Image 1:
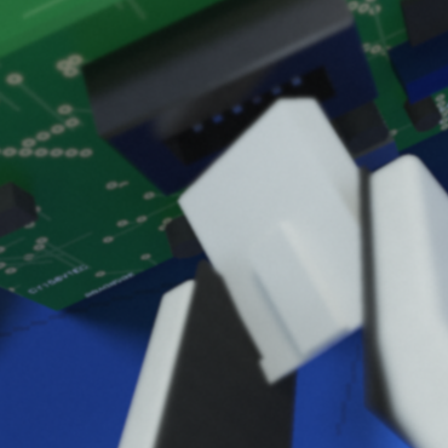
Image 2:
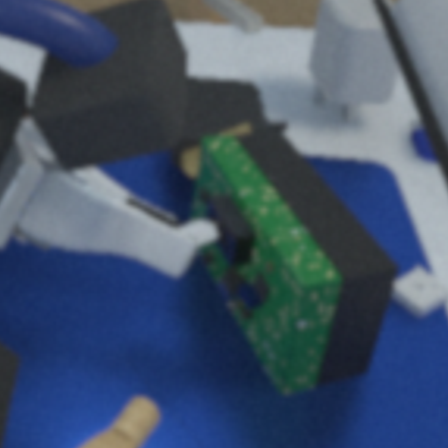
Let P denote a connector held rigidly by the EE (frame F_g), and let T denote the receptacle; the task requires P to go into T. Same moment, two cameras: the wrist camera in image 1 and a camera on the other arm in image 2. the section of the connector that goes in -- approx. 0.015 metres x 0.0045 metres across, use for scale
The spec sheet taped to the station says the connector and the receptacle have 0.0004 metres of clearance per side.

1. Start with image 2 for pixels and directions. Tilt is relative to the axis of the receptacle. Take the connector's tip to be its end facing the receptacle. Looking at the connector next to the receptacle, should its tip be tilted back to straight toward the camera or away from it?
Its tip should be tilted back away from the camera.
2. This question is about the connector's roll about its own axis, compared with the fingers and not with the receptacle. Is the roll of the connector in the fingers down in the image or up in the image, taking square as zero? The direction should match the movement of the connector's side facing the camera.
up
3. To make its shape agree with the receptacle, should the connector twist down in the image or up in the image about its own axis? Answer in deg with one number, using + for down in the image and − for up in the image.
33
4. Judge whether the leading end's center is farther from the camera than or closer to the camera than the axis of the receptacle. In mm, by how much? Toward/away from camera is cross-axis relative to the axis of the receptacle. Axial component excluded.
0.8 mm farther
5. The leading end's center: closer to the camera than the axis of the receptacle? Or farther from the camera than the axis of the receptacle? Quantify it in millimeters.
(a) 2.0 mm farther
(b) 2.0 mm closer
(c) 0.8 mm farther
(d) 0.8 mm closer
c
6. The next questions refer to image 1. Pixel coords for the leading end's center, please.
(242, 149)
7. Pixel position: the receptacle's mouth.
(252, 117)
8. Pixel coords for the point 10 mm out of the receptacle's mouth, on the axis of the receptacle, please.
(288, 208)
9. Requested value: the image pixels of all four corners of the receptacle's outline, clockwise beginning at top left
(161, 141), (324, 64), (337, 95), (185, 166)
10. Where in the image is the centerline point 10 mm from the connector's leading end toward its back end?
(299, 246)
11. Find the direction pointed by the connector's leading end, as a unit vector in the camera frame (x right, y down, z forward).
[-0.51, -0.83, 0.24]
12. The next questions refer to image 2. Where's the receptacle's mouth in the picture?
(218, 231)
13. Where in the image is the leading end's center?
(208, 227)
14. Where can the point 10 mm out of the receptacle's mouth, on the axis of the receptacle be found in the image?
(191, 235)
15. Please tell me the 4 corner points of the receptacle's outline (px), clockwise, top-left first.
(210, 211), (228, 239), (226, 252), (208, 223)
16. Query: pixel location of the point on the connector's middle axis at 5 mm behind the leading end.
(195, 233)
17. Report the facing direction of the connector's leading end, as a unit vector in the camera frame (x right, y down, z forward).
[0.88, -0.35, 0.32]
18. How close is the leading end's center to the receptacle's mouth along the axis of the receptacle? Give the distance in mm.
3.2 mm
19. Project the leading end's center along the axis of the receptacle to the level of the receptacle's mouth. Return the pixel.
(216, 226)
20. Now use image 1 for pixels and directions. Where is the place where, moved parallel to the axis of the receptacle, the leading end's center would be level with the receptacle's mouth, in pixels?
(232, 121)
